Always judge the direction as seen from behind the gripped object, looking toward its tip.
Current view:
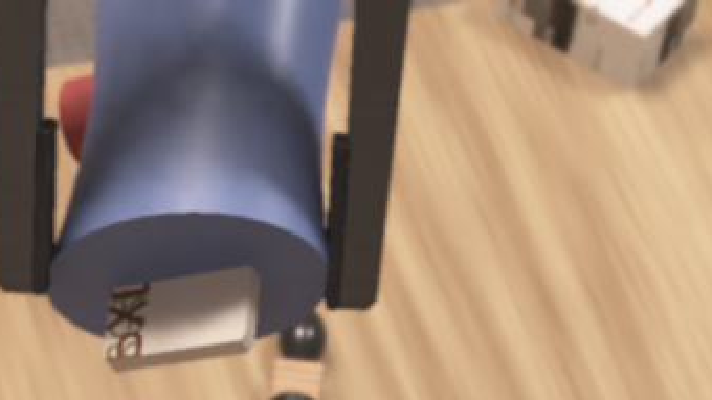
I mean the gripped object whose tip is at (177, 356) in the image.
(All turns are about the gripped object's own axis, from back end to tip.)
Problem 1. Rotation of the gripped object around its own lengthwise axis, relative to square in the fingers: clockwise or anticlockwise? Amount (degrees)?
23 degrees clockwise

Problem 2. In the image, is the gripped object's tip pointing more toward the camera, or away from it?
Toward
